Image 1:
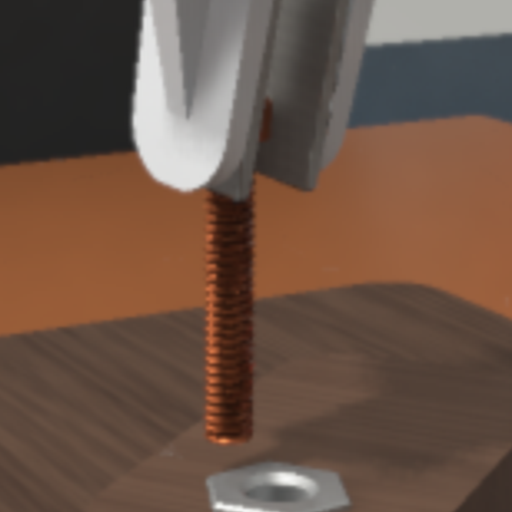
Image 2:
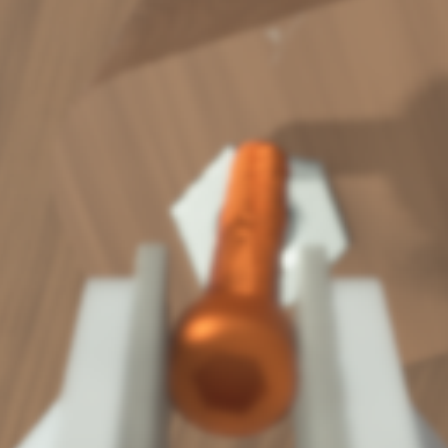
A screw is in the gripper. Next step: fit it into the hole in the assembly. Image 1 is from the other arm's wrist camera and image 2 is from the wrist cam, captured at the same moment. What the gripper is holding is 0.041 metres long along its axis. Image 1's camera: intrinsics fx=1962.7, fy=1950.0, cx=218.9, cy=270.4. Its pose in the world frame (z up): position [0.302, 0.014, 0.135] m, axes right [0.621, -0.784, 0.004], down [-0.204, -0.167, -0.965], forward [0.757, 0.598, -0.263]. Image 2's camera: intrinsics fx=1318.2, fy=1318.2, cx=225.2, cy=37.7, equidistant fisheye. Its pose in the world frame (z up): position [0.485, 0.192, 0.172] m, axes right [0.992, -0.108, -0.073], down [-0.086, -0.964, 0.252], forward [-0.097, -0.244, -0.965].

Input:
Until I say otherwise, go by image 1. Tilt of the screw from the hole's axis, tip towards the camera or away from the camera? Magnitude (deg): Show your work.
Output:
If it were straight, the screw would be seen about 70° from end-on
It's seen about 70° from end-on
Its rear end leans 70 - 70 = 0°
So: 0°

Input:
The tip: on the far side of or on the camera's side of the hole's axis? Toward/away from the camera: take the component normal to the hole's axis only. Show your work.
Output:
Image 1: tip at (228, 437), hole at (277, 487)
Image 2: tip at (260, 168), hole at (260, 230)
Let g be the gap along the axis, d the offset away from image 1's camera, and s the offset to the right in image 1
s ≈ -5.8 mm
In image 1 it looks 5.9 mm out along the axis: 0.93 g + 0.37 d = 5.9
In image 2 it looks -5.8 mm out along the axis: 0.39 g - 0.7 d + 0.6 s = -5.8
Solving: g = 4.1 mm, d = 5.6 mm
So: far side

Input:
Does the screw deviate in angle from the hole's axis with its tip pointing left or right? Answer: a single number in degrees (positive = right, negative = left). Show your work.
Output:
Tip at (228, 437)
20 mm back along its center line: (229, 275)
If it were straight, that would be at (229, 275)
The difference has a component of 0.0 px right
At about 8.62 px/mm, that's 0.0 / 8.62 = 0.0 mm
Its rear end leans asin(0.0 / 20) = 0° that way
So: 0

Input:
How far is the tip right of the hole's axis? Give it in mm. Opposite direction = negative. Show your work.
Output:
Tip at (228, 437), hole at (277, 487)
Gap along the axis ≈ 4.1 mm
Pushed straight in, it lands at (228, 469)
Its miss has a component of 49.3 px left
Scale that way ≈ 8.49 px/mm
Offset = 49.3 / 8.49 = 5.8 mm
So: -5.8
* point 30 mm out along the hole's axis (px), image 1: (281, 239)
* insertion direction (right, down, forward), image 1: [0.00, 0.96, 0.26]
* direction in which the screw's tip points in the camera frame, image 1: [0.00, 0.96, 0.26]
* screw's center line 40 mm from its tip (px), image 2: (232, 374)
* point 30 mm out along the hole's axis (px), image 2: (242, 376)
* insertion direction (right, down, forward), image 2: [0.07, -0.25, 0.96]
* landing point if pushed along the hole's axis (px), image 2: (262, 154)
